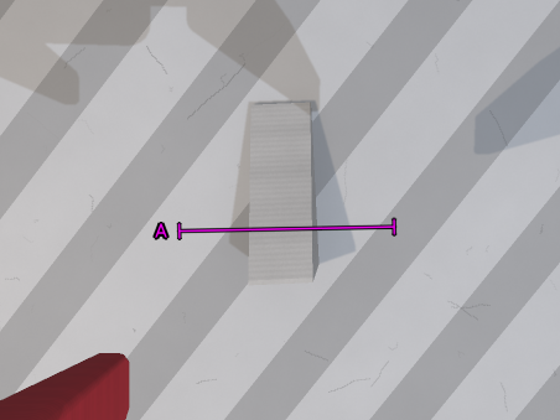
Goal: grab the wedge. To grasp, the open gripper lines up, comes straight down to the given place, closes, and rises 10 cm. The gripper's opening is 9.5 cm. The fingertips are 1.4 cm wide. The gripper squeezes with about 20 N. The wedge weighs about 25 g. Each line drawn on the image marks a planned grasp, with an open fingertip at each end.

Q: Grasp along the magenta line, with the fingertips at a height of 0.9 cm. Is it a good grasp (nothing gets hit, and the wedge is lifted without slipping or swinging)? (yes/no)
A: yes
